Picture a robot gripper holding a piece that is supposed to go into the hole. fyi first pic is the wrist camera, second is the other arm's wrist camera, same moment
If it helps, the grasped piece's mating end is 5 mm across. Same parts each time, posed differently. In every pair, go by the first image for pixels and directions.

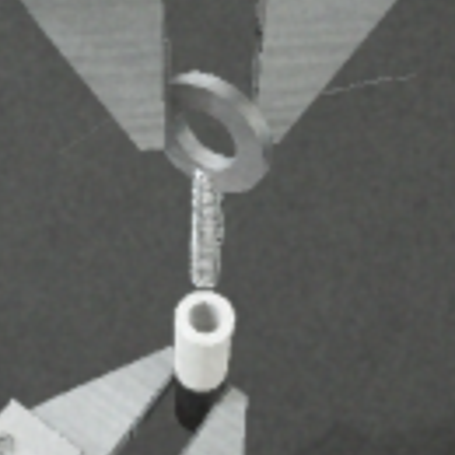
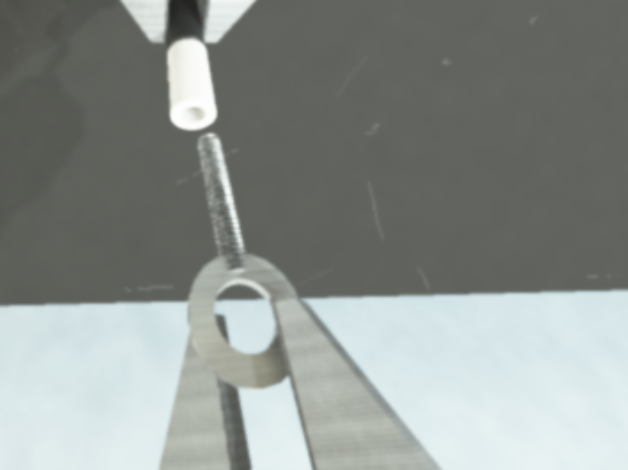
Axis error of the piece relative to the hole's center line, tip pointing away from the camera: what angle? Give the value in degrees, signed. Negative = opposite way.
-7.4
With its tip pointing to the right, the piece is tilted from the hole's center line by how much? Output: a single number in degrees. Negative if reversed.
1.3
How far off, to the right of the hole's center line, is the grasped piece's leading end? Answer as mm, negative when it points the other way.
-1
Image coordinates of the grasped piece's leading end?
[205, 276]
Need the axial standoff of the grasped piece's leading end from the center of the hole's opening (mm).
3 mm

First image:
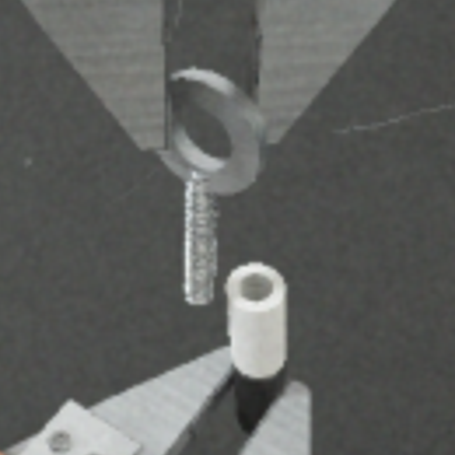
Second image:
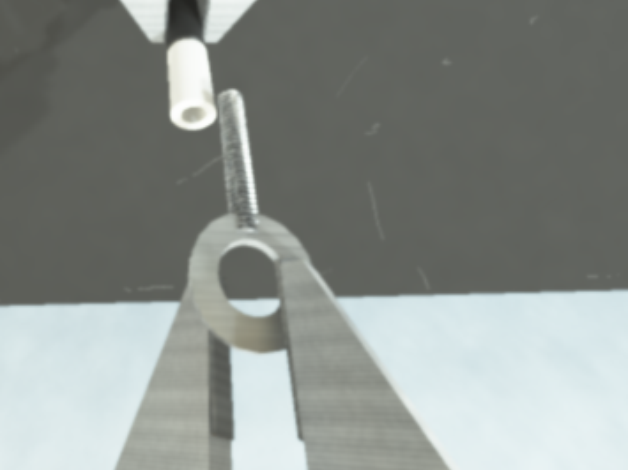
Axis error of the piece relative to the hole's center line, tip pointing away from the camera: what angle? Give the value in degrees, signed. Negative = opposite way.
-5.3
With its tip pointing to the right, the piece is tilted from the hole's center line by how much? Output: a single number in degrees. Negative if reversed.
-6.2
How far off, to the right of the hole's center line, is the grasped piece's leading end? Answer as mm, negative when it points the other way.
-10
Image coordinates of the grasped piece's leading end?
[198, 294]
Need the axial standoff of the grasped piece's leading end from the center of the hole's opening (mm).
0 mm

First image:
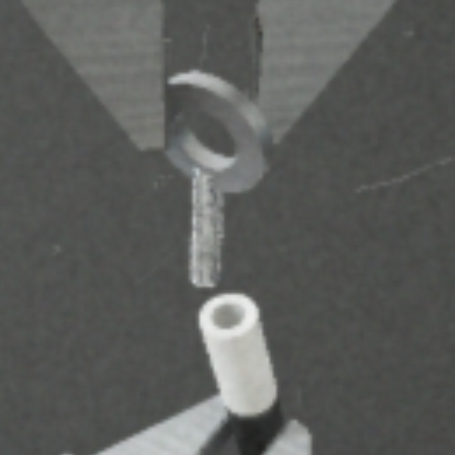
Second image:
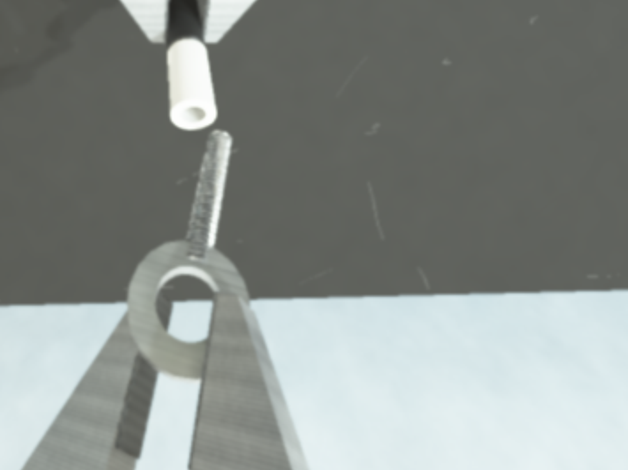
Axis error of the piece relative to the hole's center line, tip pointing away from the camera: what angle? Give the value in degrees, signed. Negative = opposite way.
11.9
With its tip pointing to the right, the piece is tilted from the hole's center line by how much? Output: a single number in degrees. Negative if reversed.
-10.9
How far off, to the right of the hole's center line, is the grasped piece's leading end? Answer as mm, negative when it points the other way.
-2
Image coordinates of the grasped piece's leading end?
[205, 276]
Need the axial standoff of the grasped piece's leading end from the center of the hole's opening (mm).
4 mm

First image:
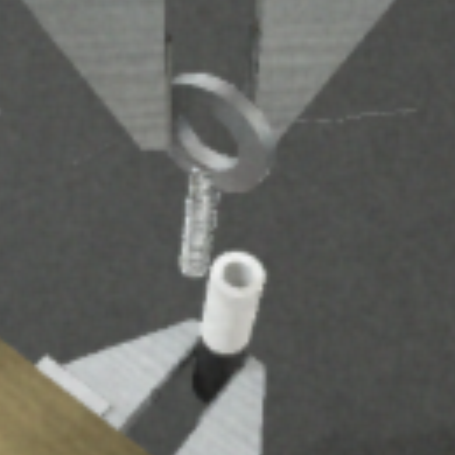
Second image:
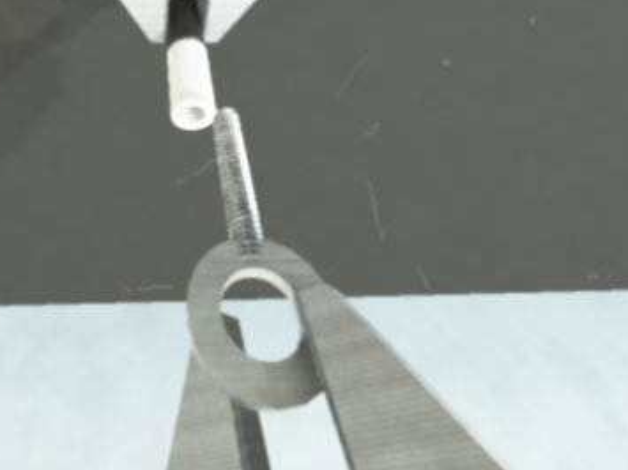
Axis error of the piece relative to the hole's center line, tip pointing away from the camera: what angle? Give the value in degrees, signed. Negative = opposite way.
1.4
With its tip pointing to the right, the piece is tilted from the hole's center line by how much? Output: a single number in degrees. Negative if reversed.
0.1
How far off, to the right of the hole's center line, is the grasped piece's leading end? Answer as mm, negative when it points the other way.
-8
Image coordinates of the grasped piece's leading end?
[193, 266]
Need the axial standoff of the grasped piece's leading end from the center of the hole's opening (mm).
7 mm
